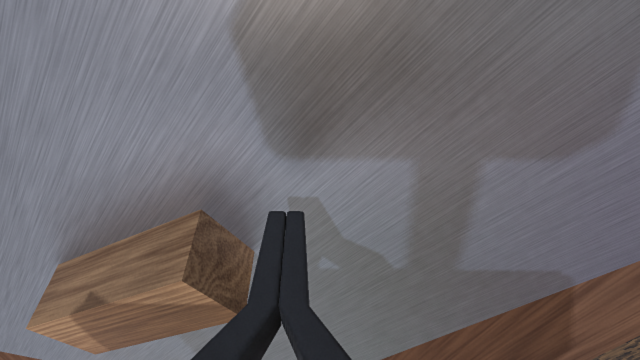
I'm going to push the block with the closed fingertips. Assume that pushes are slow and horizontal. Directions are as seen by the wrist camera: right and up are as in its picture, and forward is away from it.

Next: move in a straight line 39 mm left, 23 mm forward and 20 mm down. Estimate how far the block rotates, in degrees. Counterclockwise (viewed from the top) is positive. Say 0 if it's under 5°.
0
